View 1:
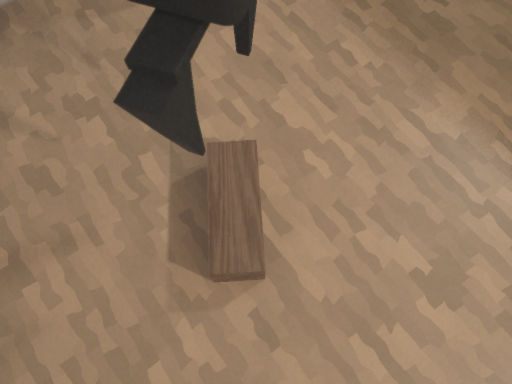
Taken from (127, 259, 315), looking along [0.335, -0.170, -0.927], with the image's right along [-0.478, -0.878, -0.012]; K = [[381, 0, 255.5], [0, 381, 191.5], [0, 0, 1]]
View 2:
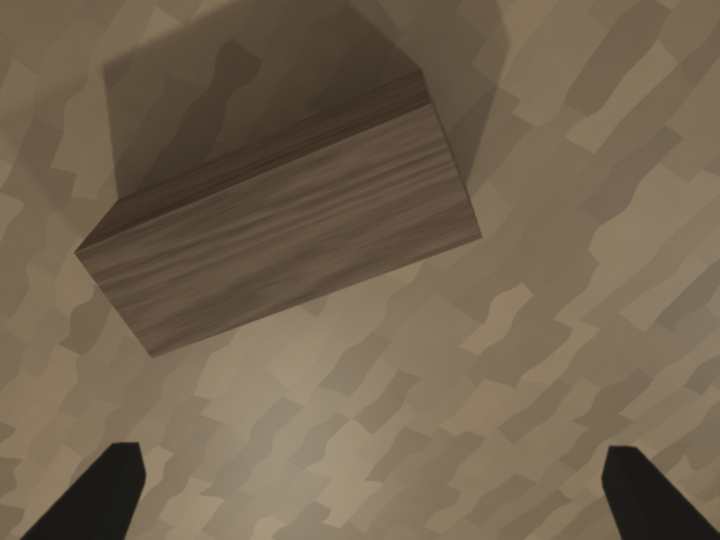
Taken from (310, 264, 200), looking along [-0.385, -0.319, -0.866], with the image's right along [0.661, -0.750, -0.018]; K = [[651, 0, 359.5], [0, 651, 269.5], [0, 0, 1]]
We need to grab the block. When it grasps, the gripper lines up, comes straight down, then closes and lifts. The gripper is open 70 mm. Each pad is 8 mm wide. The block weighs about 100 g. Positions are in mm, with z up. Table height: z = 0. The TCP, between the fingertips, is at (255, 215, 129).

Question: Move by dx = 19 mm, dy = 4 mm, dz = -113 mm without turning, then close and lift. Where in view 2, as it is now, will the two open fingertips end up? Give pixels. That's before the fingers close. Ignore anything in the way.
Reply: (285, 121) and (528, 120)

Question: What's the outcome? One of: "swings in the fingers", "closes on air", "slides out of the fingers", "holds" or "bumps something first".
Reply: slides out of the fingers
